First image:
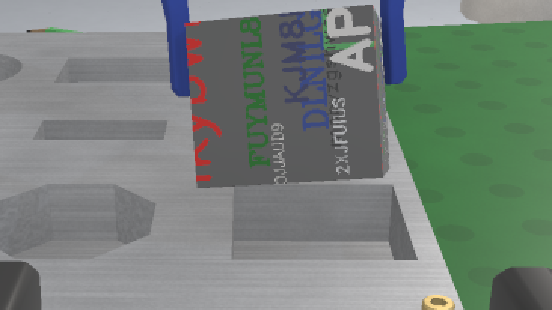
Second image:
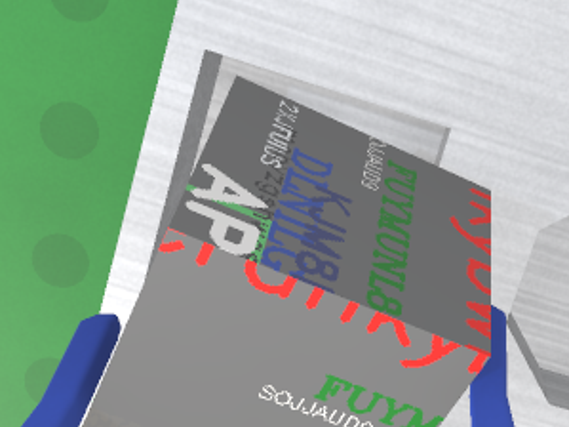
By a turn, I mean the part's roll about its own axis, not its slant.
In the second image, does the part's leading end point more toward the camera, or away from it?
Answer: Away
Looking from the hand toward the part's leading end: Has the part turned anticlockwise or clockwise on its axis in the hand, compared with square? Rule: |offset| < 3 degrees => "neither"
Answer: Clockwise
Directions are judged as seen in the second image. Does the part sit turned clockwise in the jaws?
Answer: Yes
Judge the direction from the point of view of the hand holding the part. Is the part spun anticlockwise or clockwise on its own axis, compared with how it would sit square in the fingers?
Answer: Clockwise
